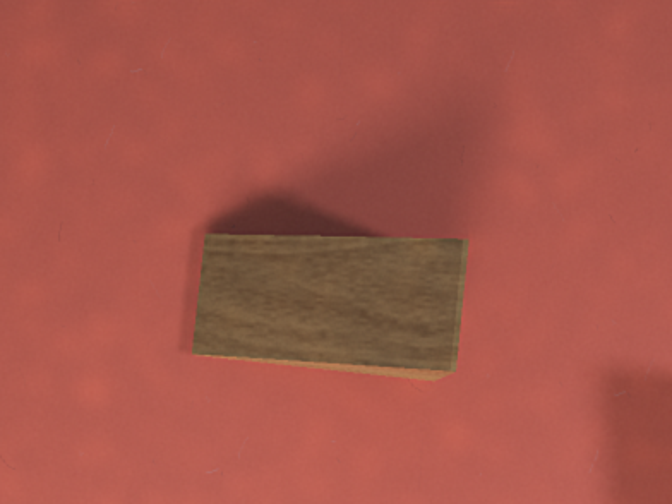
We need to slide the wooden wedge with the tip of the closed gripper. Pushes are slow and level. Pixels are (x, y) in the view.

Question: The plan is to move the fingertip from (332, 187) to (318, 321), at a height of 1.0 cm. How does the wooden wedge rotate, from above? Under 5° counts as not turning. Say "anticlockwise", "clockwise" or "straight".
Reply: anticlockwise
